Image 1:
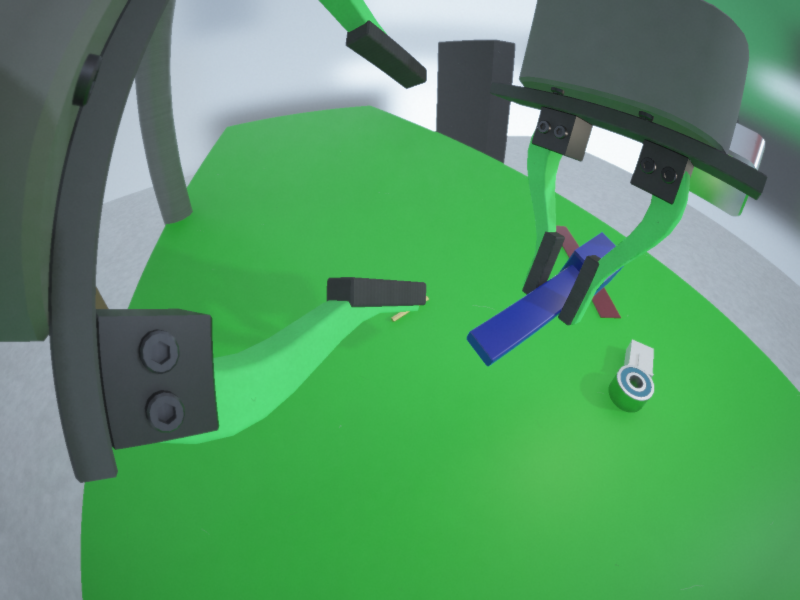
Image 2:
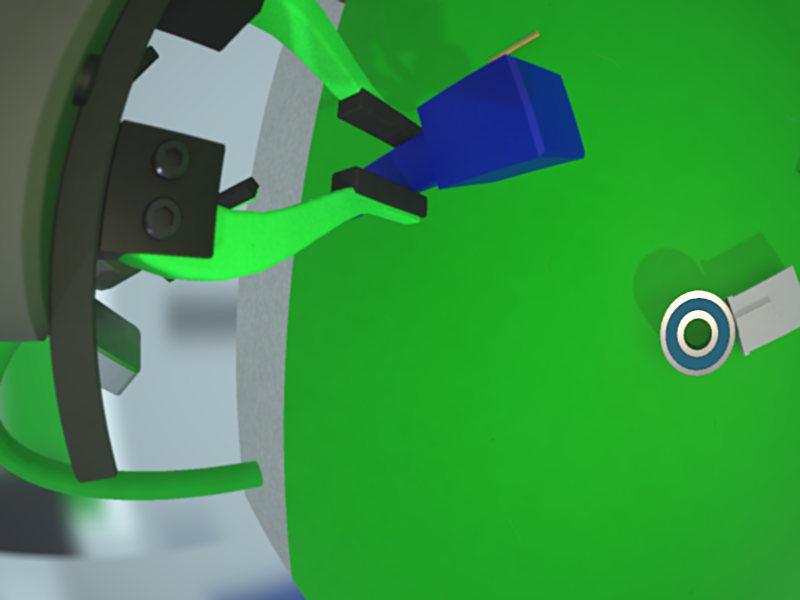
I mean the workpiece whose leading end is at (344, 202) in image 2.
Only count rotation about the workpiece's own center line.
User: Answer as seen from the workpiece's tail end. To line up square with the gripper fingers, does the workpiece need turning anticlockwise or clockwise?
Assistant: Clockwise

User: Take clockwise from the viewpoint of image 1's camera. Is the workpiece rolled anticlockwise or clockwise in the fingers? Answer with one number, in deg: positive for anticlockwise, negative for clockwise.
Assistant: -18

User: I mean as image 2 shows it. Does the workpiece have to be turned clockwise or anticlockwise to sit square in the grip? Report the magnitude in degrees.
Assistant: Clockwise, 18 deg

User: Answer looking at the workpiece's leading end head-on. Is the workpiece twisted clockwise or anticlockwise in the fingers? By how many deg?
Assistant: Clockwise, 18 deg
